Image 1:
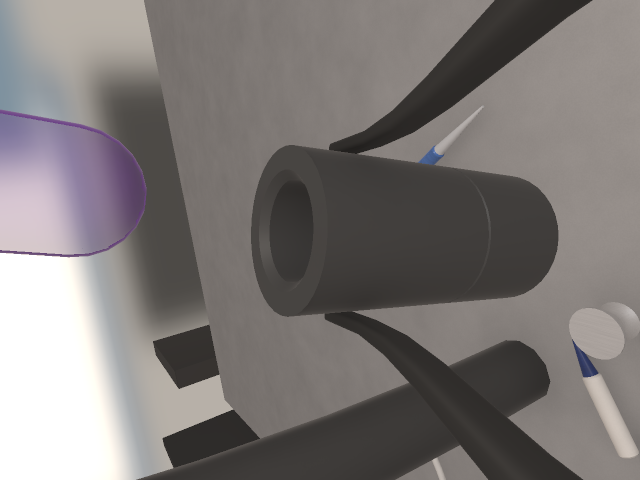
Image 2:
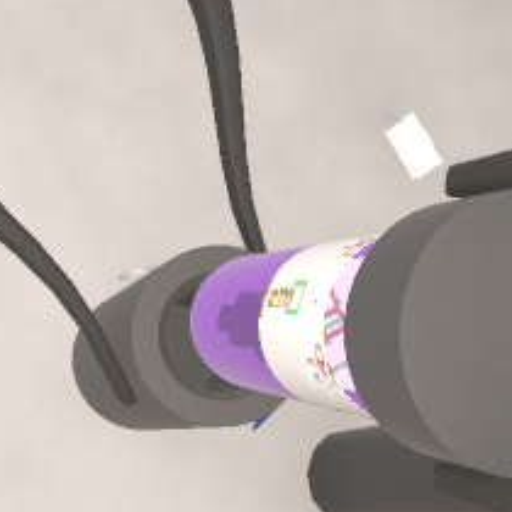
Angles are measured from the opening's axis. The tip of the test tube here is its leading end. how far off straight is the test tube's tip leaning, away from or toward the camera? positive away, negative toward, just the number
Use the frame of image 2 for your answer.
+4°
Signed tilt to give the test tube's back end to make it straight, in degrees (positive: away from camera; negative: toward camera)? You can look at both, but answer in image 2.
+4°
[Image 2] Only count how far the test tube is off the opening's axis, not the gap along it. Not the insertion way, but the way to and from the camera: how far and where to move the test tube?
5.5 mm farther from the camera
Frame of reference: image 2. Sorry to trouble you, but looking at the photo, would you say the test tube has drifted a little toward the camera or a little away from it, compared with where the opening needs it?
toward
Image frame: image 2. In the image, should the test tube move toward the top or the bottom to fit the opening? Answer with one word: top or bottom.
bottom
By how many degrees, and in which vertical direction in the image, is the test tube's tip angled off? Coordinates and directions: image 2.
6° up
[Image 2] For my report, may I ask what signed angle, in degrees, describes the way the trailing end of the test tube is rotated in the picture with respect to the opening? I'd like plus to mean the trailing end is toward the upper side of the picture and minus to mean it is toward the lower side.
-6°
